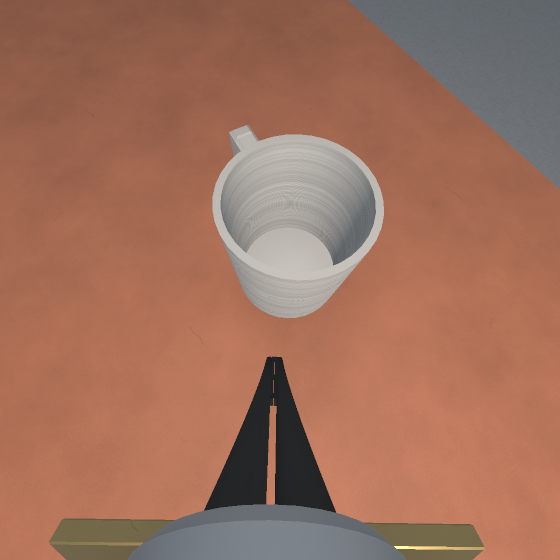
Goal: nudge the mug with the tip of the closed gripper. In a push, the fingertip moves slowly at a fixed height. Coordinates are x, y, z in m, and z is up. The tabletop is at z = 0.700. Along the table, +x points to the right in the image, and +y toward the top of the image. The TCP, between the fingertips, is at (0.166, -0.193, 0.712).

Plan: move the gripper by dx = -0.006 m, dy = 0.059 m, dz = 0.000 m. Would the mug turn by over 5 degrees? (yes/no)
yes

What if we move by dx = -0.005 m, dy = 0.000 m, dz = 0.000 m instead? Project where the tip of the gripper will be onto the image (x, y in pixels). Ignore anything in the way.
(266, 359)

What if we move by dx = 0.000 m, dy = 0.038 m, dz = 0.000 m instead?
(274, 300)
